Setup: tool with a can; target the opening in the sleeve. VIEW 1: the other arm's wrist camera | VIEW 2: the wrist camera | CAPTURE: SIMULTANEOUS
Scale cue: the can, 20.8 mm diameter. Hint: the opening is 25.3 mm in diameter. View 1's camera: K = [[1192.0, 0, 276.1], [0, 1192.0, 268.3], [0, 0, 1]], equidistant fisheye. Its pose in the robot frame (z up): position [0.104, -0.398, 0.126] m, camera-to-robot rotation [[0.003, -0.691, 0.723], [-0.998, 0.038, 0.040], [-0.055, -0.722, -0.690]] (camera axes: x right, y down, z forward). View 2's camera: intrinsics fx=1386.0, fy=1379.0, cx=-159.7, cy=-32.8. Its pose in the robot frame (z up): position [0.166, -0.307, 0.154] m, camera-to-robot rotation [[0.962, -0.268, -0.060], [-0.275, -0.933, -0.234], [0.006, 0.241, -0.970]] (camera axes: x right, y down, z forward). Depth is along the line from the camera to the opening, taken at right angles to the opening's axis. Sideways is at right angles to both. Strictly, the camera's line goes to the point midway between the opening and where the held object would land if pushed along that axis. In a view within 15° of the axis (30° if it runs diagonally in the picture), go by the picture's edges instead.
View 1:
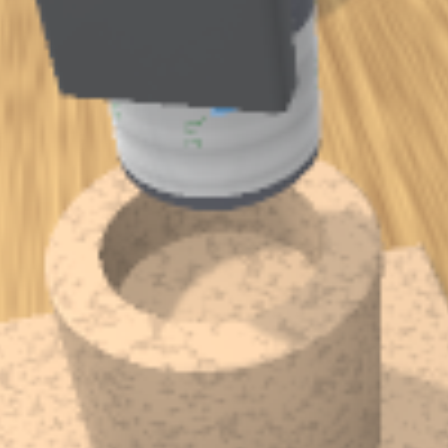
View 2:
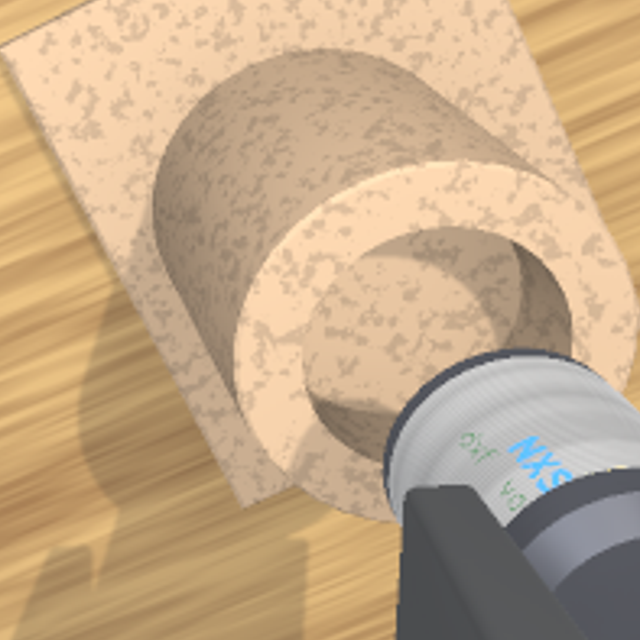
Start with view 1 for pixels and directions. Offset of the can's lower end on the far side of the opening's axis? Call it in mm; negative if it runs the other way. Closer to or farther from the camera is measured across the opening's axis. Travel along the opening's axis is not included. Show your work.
View 1: leading end at (221, 158), opening at (211, 241)
View 2: leading end at (495, 445), opening at (437, 350)
Let g be the gap along the axis, d the offset away from view 1's camera, and s the offset to the right in view 1
s ≈ 2.0 mm
In view 1 it looks 8.4 mm out along the axis: 0.74 g + 0.67 d - 0.01 s = 8.4
In view 2 it looks -1.3 mm across the axis (right is positive): 0.95 d - 0.31 s = -1.3
Solving: g = 12.0 mm, d = -0.7 mm
Answer: -0.7
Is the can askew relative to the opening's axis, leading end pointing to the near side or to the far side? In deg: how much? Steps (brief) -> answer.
If it were straight, the can would be seen about 52° from end-on
It's seen about 52° from end-on
Its tail end leans 52 - 52 = 0°
Answer: 0°
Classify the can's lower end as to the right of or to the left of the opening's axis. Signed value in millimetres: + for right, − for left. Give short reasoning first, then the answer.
Leading end at (221, 158), opening at (211, 241)
Gap along the axis ≈ 12.0 mm
Pushed straight in, it lands at (230, 243)
Its miss has a component of 18.4 px right
Scale that way ≈ 9.03 px/mm
Offset = 18.4 / 9.03 = 2.0 mm
Answer: +2.0
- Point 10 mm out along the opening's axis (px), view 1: (203, 171)
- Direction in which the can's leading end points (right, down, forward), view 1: [0.05, 0.72, 0.69]
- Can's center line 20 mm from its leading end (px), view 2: (626, 606)
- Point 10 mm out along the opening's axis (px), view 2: (486, 409)
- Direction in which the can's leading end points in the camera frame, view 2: [-0.01, -0.24, 0.97]
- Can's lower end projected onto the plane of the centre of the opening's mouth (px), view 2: (435, 371)
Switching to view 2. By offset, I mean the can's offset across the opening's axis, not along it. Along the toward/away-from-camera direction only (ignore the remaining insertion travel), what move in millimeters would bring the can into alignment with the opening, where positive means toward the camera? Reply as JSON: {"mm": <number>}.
{"mm": 1.7}
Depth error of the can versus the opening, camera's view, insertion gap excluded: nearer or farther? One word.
farther
